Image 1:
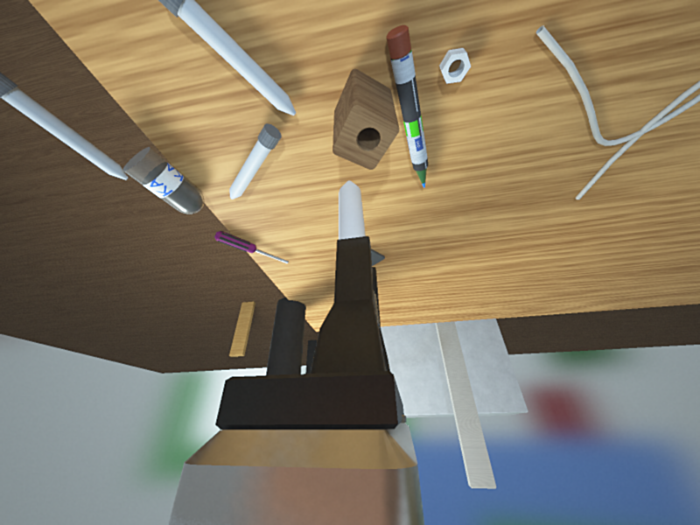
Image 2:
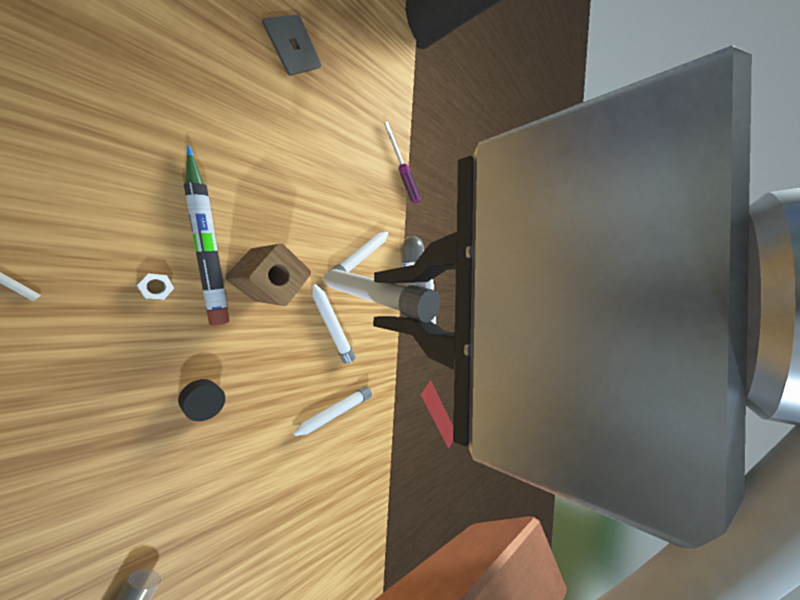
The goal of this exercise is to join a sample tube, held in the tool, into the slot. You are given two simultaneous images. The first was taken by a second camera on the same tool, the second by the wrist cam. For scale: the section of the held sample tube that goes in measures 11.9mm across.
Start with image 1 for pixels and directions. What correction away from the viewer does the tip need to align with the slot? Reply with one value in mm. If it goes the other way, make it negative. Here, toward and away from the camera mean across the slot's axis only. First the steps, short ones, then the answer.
Image 1: tip at [349, 183], slot at [369, 139]
Image 2: tip at [325, 276], slot at [279, 275]
Let g be the gap along the axis, d the offset away from image 1's camera, and s the offset to the right in image 1
s ≈ -13.2 mm
In image 1 it looks 20.5 mm out along the axis: 0.51 g + 0.86 d + 0.06 s = 20.5
In image 2 it looks 0.6 mm across the axis (down is positive): -0.98 d - 0.18 s = 0.6
Solving: g = 38.7 mm, d = 1.8 mm
So: -1.8

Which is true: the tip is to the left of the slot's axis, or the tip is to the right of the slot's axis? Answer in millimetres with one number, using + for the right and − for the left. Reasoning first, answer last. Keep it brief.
Tip at [349, 183], slot at [369, 139]
Gap along the axis ≈ 38.7 mm
Pushed straight in, it lands at [348, 144]
Its miss has a component of 20.5 px to the left
Scale that way ≈ 1.55 px/mm
Offset = 20.5 / 1.55 = 13.2 mm
So: -13.2

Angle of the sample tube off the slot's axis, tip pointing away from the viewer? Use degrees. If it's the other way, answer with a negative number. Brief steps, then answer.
Tip at [349, 183]
30 mm back along its center line: [351, 215]
If it were straight, that would be at [350, 222]
The difference has a component of 6.4 px toward the viewer
At about 1.42 px/mm, that's 6.4 / 1.42 = 4.5 mm
Its tail end leans asin(4.5 / 30) = 9° that way, so its tip points away from the viewer
So: +9
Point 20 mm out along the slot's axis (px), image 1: [370, 158]
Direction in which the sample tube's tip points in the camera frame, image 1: [-0.03, -0.74, 0.68]
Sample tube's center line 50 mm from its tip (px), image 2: [372, 289]
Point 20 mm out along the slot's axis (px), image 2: [292, 275]
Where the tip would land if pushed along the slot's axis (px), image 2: [296, 276]

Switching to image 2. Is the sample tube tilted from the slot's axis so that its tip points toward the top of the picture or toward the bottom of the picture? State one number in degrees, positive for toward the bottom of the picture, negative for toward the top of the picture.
-8

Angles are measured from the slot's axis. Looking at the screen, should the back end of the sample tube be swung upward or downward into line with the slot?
upward
